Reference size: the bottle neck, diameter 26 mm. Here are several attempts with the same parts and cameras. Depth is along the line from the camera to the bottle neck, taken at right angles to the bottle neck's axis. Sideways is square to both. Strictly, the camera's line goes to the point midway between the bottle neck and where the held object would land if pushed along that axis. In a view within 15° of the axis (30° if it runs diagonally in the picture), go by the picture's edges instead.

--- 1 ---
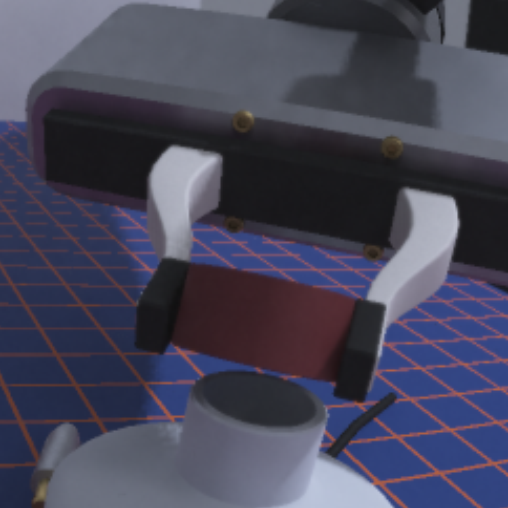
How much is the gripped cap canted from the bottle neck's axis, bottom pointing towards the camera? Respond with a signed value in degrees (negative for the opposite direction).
20
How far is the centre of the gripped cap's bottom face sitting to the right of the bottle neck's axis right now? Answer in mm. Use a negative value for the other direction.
-3

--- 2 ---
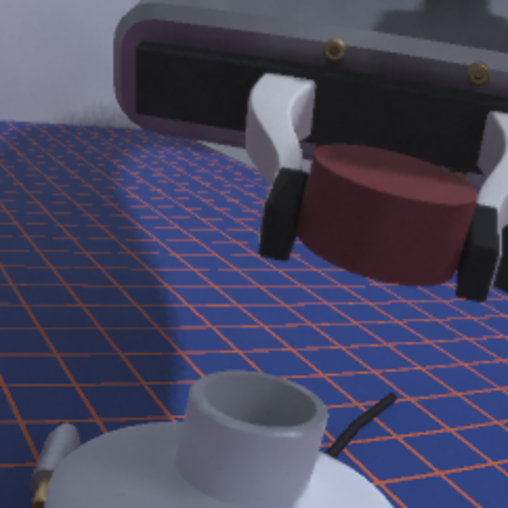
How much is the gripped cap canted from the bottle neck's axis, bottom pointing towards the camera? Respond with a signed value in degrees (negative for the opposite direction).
-5
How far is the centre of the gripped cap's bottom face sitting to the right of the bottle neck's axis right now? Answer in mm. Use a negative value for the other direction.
15

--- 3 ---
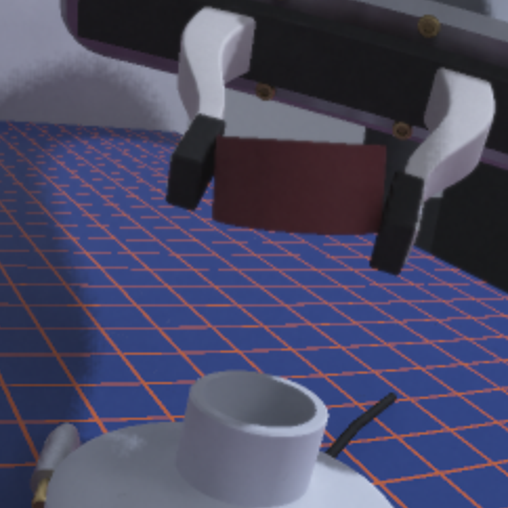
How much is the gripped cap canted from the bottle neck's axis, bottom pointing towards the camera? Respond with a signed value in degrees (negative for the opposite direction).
7
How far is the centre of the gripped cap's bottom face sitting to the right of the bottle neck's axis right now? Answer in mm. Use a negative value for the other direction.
0

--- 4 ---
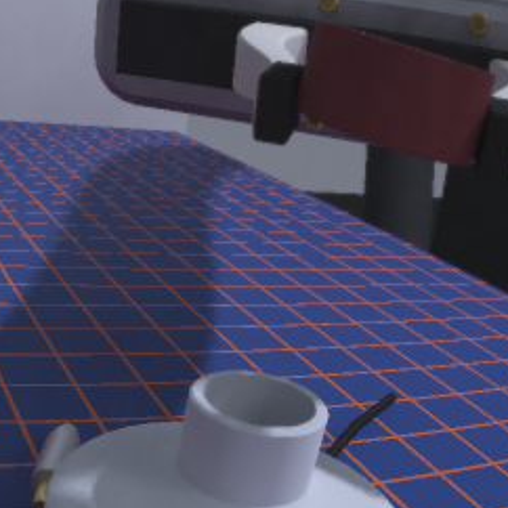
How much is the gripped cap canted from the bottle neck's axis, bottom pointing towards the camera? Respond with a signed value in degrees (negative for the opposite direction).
0
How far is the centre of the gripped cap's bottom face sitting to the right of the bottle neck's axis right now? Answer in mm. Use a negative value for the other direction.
12

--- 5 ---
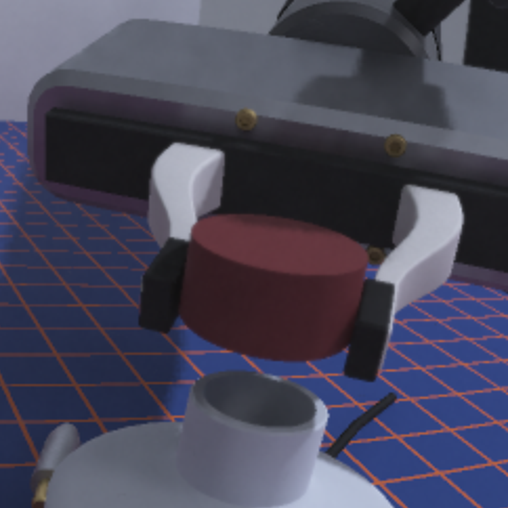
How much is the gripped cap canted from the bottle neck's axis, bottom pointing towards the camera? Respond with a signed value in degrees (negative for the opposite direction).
-3
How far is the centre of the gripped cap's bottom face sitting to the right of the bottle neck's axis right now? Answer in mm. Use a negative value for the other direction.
-2

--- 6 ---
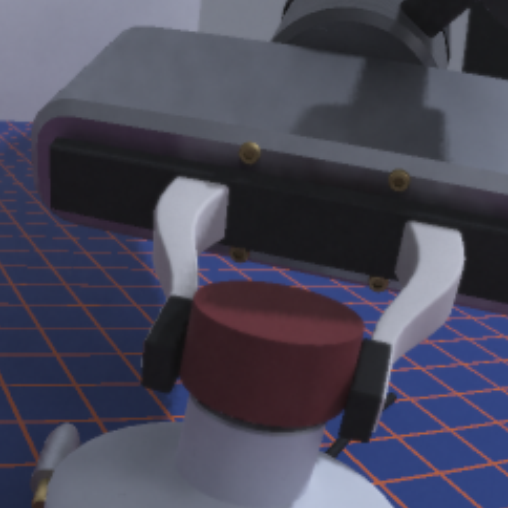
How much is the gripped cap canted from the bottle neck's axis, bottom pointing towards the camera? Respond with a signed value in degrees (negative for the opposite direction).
0
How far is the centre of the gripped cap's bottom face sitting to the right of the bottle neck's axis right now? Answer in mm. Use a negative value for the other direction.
0

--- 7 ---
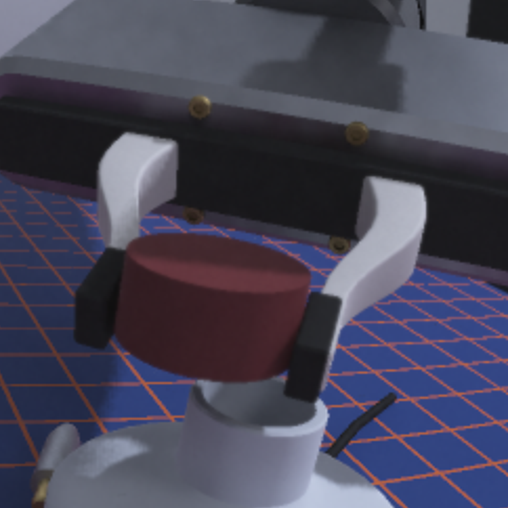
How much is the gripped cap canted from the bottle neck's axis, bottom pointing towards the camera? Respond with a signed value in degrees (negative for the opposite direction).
0
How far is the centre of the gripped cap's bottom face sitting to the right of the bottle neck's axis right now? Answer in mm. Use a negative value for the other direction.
-12
